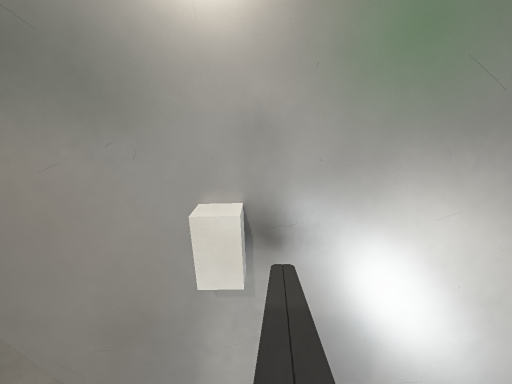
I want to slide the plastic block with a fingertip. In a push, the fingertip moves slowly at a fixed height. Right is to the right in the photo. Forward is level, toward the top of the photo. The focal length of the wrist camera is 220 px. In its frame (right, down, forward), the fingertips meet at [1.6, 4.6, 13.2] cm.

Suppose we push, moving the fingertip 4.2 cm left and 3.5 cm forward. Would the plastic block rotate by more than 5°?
Yes.
